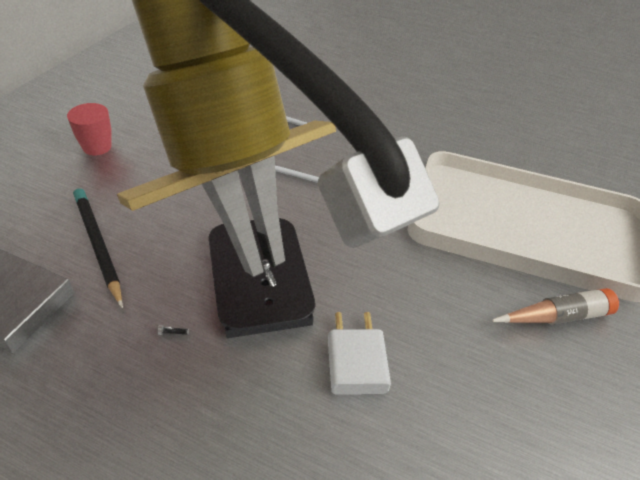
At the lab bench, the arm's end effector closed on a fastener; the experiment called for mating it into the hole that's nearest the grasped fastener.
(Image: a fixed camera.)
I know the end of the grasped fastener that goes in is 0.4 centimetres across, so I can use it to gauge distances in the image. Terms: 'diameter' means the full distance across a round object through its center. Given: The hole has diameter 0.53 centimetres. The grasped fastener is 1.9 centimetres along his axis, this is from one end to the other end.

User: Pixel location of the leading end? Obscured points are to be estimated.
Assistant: (273, 283)

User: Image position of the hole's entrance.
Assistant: (269, 301)

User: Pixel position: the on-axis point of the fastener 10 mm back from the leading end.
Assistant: (268, 272)

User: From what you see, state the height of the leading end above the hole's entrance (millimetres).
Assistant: 23.1 mm

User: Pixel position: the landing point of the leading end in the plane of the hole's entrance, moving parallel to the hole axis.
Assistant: (273, 306)

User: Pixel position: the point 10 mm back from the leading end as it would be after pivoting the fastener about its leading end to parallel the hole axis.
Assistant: (273, 273)

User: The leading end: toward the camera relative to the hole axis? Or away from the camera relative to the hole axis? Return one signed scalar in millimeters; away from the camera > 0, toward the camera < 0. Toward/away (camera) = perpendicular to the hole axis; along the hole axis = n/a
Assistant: -4.5

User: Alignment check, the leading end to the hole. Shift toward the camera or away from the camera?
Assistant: Away

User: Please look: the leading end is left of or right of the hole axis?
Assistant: Right

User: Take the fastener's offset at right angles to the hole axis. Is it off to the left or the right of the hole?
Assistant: right

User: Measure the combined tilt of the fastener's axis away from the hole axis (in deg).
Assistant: 17°
